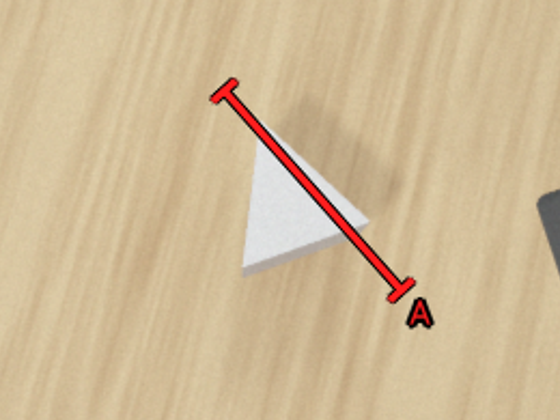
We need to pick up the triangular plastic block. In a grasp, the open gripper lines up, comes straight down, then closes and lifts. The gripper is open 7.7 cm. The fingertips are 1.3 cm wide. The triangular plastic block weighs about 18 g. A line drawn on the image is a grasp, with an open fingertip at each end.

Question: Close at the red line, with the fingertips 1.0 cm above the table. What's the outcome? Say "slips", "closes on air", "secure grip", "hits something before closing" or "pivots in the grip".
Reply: secure grip
